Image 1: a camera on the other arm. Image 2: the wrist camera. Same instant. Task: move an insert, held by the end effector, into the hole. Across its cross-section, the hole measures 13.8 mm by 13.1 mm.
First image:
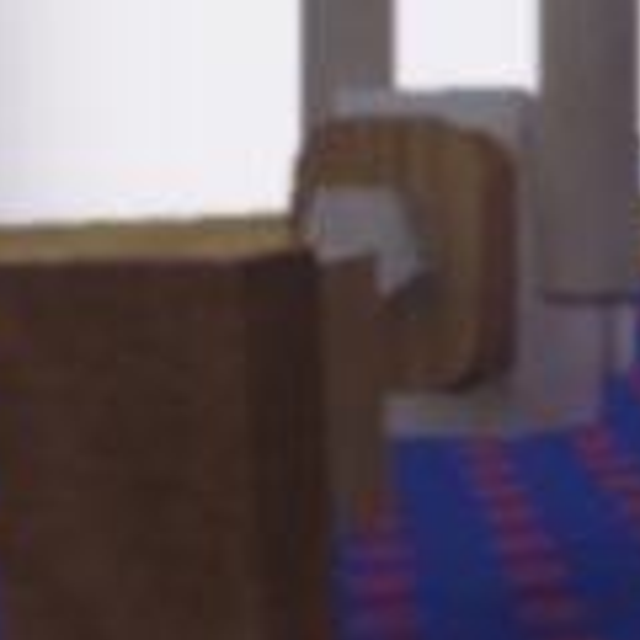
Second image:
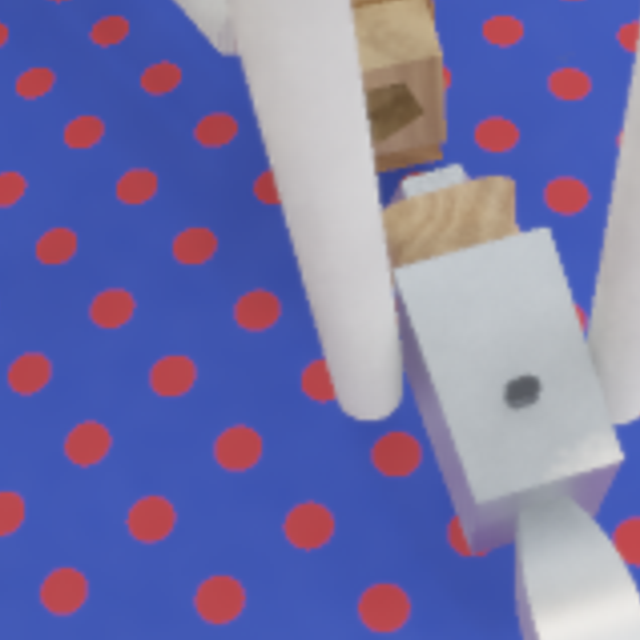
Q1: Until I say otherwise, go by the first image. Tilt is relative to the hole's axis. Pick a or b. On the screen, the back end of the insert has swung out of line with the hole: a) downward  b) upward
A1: a
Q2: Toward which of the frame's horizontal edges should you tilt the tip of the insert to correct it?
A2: Toward the bottom edge
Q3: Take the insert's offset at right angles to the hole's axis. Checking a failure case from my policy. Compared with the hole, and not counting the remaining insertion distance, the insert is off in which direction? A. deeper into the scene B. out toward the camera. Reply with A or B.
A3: A
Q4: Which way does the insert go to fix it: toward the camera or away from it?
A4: Toward the camera, 1.5 mm.
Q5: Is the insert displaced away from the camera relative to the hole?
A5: Yes
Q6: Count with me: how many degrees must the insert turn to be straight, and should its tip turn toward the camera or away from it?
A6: 6 degrees, away from the camera.
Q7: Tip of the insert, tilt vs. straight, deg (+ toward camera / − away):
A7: 6°
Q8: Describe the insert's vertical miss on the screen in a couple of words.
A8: Too far up
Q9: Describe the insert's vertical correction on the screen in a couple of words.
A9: Move it down
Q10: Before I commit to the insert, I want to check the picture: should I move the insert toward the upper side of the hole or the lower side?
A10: Move it toward the lower side in the picture.
